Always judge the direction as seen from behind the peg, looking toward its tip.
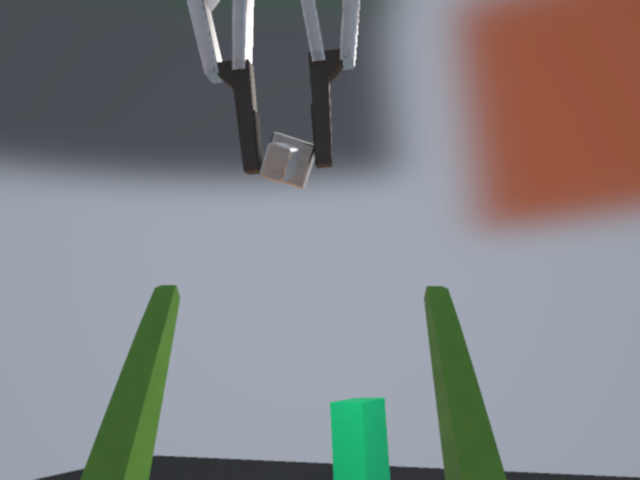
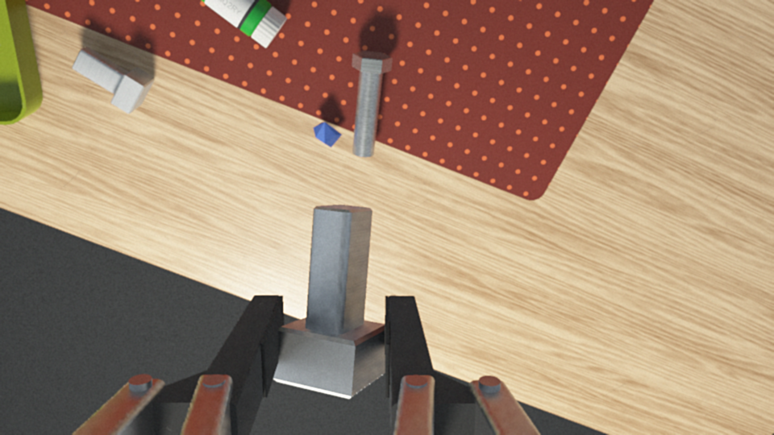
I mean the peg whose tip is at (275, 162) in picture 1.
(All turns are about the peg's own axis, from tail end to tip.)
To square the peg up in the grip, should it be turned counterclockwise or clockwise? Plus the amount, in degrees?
Clockwise, 23°
